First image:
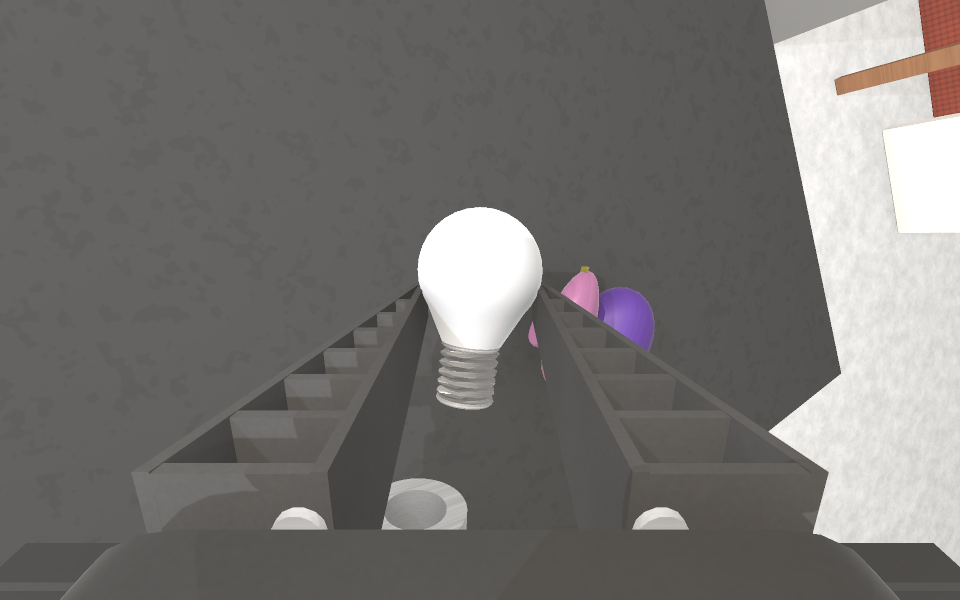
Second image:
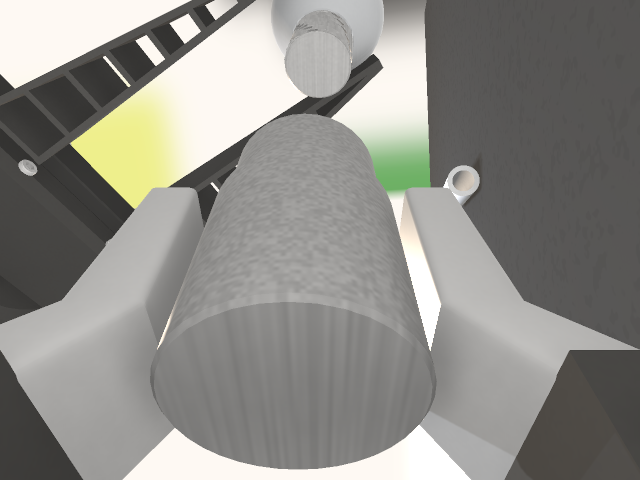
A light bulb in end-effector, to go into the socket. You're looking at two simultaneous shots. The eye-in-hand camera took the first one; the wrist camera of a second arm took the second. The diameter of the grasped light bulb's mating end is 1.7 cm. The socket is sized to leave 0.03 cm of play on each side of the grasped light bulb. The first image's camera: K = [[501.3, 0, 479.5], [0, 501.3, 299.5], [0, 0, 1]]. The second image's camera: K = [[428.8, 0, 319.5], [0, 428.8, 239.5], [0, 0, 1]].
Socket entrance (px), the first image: (415, 508)
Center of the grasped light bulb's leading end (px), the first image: (464, 400)
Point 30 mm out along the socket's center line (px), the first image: (417, 411)
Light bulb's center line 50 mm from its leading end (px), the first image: (485, 226)
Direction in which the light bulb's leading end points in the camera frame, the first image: [-0.12, 0.99, 0.11]
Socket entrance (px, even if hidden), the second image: (306, 180)
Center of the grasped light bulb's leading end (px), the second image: (317, 67)
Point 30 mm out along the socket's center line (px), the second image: (309, 128)
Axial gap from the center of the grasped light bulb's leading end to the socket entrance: 28.6 mm
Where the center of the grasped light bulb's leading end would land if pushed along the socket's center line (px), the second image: (317, 105)
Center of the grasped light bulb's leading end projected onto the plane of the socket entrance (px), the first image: (460, 487)
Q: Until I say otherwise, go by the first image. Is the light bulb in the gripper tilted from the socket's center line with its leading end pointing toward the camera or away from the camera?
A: Toward
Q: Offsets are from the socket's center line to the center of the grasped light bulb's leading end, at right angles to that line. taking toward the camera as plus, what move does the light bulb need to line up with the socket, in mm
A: +10.0 mm
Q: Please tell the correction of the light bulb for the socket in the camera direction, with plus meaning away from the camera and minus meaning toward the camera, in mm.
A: -10.0 mm
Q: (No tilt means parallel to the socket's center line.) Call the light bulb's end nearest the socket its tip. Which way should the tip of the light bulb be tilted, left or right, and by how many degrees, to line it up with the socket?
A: Right, 5 degrees
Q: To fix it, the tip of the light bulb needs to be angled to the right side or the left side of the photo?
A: It needs to be angled to the right side.
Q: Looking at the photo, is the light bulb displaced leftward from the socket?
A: No
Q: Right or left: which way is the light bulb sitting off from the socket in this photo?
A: right
